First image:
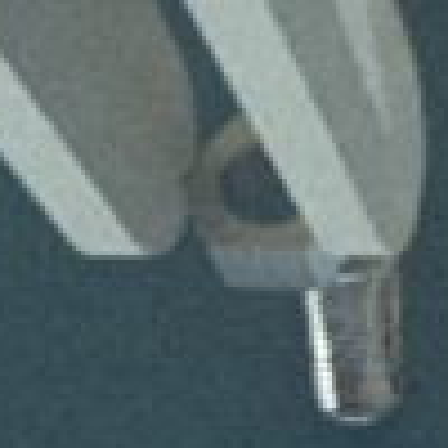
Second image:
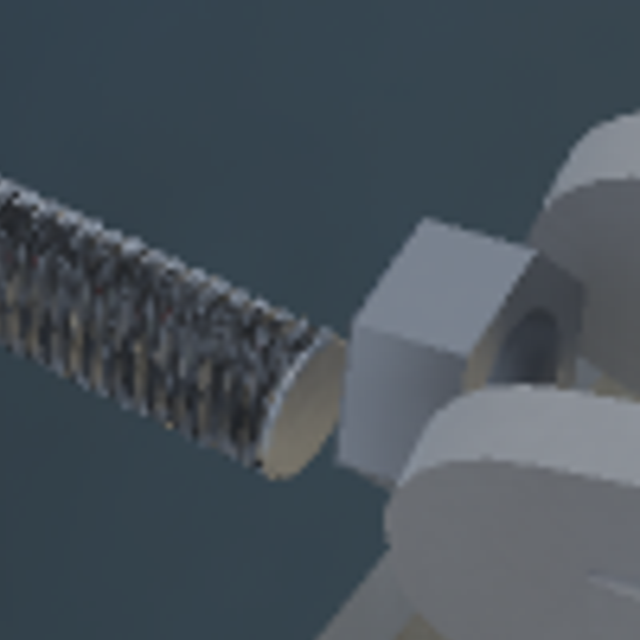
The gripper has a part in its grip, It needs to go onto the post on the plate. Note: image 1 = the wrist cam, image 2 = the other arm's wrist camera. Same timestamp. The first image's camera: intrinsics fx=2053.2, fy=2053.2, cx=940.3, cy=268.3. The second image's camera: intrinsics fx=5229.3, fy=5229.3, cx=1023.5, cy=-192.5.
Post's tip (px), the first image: [348, 241]
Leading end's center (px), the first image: [286, 224]
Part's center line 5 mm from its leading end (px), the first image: [271, 182]
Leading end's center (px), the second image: [400, 354]
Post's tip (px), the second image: [311, 409]
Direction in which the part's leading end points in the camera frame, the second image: [-0.92, -0.22, 0.34]
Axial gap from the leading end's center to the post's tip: 2 mm
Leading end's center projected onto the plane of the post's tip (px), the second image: [365, 337]
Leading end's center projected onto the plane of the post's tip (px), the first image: [287, 240]
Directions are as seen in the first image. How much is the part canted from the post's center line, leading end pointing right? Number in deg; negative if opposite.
7
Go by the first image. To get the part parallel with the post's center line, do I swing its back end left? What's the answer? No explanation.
No
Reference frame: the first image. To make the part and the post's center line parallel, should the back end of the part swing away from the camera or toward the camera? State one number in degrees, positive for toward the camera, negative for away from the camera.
-6
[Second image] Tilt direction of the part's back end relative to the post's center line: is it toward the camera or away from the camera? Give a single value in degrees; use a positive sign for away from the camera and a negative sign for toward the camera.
-3
